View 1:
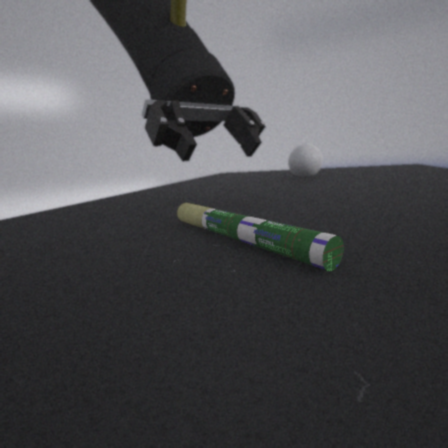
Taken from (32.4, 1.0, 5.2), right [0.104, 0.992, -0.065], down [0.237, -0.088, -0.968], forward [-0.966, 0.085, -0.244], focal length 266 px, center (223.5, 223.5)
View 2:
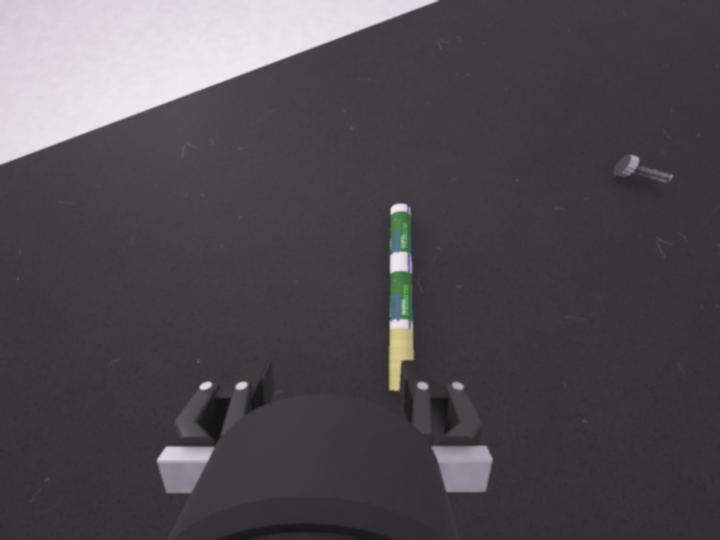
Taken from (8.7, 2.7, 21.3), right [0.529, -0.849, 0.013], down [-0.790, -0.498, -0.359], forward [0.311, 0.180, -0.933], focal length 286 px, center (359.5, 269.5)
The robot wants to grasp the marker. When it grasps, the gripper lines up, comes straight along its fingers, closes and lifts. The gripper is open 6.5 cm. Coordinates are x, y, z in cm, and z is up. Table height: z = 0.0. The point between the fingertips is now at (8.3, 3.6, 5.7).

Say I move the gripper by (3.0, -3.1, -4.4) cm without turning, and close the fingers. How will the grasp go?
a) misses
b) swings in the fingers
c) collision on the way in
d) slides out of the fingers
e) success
e
